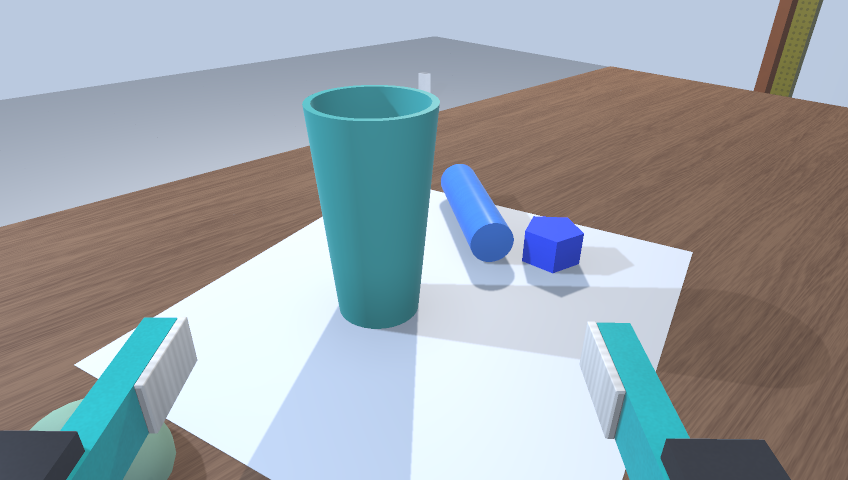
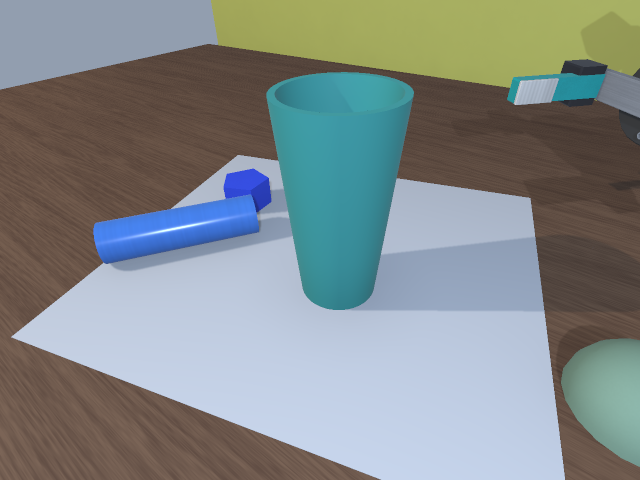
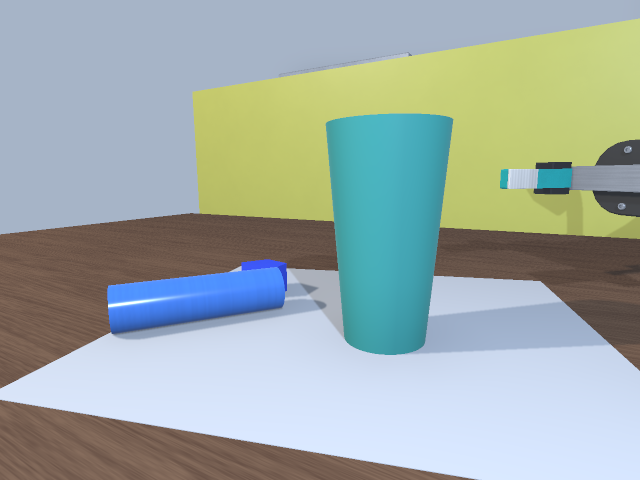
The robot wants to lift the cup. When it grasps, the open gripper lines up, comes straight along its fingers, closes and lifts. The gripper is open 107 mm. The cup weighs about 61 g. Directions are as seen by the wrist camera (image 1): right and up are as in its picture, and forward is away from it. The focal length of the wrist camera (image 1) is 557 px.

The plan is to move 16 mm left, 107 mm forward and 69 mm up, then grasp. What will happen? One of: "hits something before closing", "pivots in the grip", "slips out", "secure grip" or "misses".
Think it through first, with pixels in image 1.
Open fingertips: (254, 150) and (483, 153)
Their height above the table: 92 mm
Way in: clear.
The fingers overlap it by 22 mm from their tips.
Width at the pads: 56 mm
Once gripped, the pads press on it about 10° from head-on.
Weight: about 61 g
Center of mass: (375, 213)
The pads can hold that.
Answer: secure grip

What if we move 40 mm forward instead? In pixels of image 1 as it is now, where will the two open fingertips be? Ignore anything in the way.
(241, 317) and (549, 321)

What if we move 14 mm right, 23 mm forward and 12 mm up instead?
(269, 287) and (607, 291)

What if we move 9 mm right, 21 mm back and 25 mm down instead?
(193, 460) and (644, 466)

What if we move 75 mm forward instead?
(269, 305) and (530, 308)

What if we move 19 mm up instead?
(193, 269) and (582, 273)
